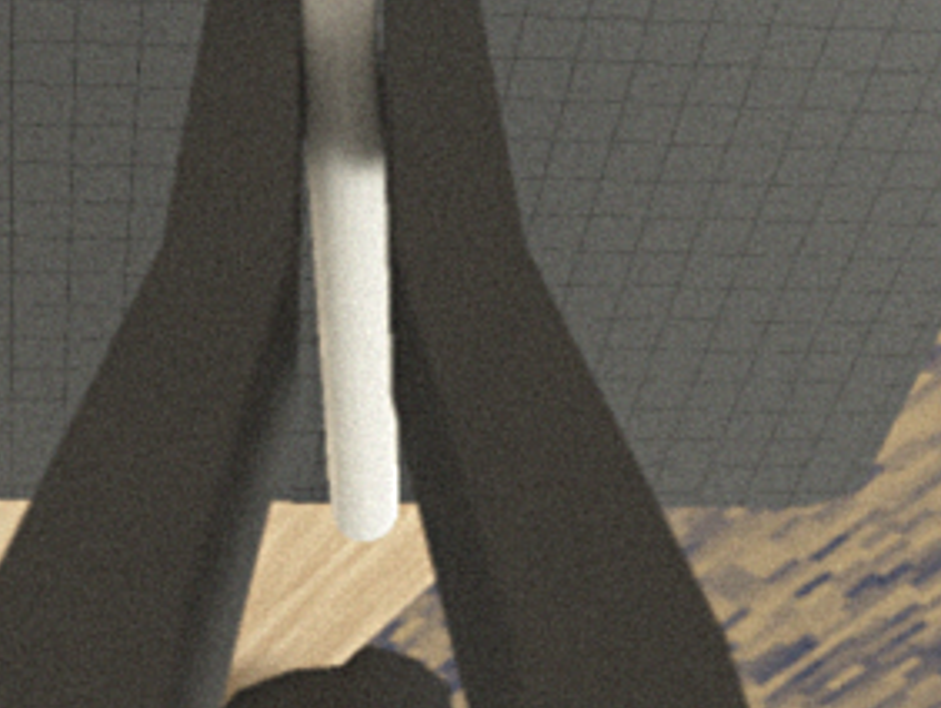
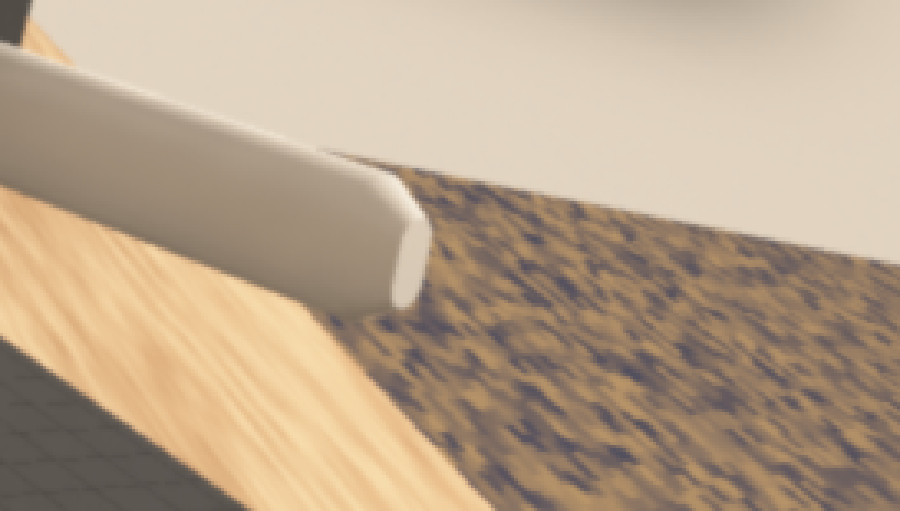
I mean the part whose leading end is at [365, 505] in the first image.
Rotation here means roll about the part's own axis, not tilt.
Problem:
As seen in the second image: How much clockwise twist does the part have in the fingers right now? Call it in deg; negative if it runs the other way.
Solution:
0
